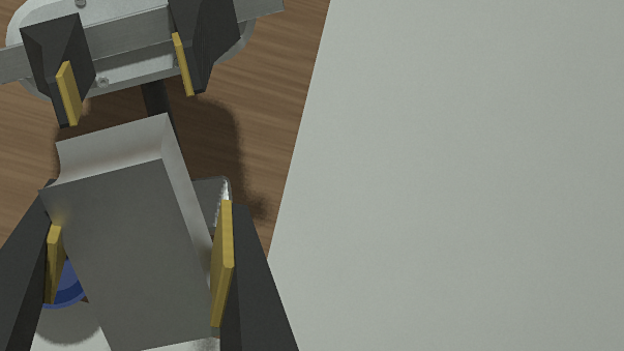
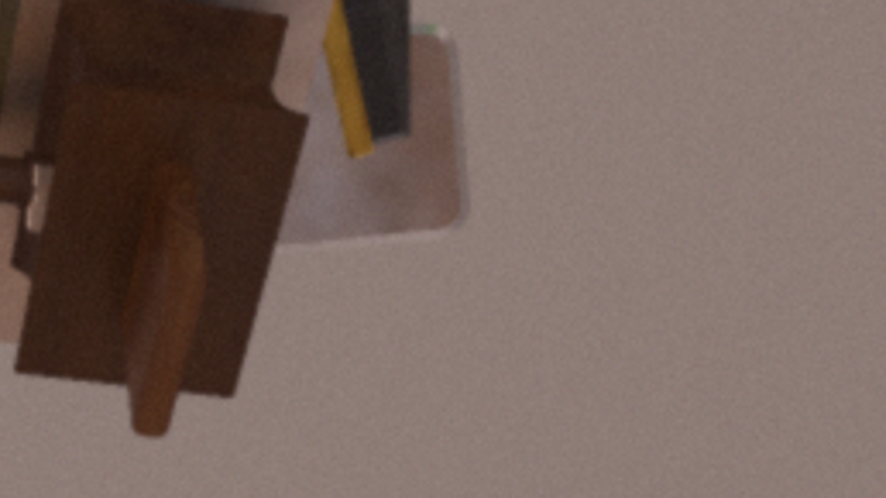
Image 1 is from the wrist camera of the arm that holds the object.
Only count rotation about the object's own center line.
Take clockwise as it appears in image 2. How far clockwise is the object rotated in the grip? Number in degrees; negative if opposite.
25
